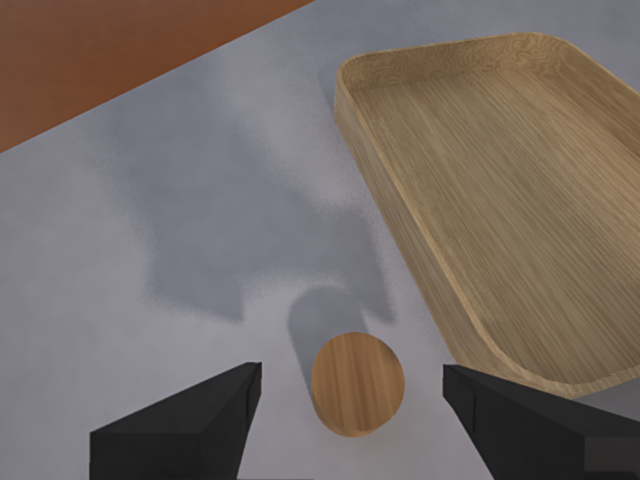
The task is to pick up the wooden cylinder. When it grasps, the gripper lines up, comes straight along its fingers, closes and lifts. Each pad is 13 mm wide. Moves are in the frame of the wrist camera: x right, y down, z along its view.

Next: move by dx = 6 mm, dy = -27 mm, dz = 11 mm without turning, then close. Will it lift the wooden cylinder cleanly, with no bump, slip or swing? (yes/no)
no

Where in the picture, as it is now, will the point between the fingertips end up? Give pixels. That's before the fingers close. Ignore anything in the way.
[363, 306]

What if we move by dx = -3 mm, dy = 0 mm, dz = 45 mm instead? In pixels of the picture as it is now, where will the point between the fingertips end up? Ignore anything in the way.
[338, 345]

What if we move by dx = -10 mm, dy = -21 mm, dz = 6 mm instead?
[326, 324]

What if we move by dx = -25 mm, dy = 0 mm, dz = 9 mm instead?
[294, 369]

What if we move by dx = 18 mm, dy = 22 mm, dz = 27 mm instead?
[385, 402]
